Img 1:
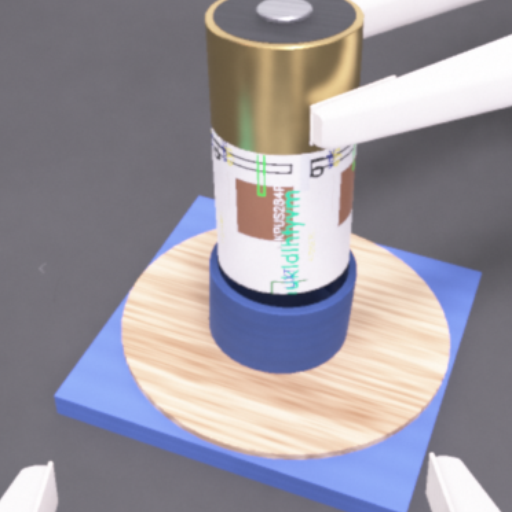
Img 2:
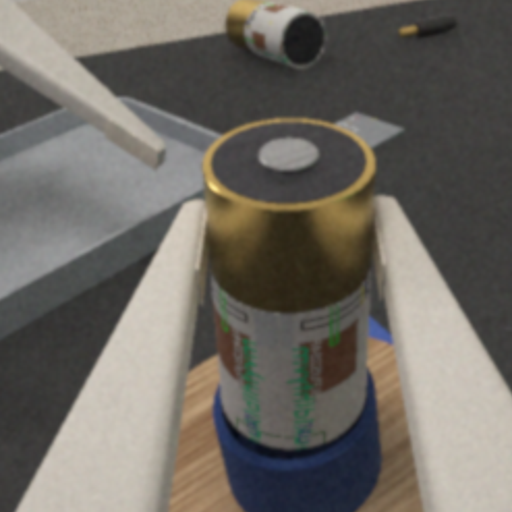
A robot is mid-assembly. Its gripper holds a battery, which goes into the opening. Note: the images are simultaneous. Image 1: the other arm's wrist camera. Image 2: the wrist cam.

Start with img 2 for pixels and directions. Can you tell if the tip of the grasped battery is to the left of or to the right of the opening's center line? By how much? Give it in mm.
0.2 mm right

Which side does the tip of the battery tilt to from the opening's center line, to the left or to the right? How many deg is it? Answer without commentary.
5.7° left

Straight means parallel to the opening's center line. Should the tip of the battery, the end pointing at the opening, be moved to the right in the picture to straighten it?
Yes
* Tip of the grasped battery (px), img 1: (283, 254)
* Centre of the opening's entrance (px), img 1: (283, 262)
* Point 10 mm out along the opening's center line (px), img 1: (286, 231)
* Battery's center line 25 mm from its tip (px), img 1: (283, 167)
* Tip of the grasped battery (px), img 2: (293, 387)
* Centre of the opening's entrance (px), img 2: (293, 395)
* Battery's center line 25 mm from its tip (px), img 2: (291, 303)
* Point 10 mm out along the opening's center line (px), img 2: (288, 363)
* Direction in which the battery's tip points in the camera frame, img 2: [0.01, 0.89, 0.46]
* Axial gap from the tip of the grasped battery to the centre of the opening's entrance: 2.6 mm
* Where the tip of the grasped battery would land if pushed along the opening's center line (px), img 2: (294, 395)
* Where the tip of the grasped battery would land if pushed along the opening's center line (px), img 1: (283, 261)

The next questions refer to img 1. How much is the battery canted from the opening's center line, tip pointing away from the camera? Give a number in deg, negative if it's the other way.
-4.3
